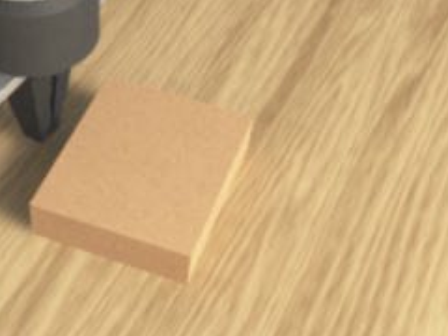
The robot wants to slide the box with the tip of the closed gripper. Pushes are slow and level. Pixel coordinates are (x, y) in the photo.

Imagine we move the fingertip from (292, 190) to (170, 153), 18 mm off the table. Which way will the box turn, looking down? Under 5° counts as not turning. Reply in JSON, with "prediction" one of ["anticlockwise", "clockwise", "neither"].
{"prediction": "anticlockwise"}

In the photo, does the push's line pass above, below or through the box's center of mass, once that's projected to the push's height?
Above it

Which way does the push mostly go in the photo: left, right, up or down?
left
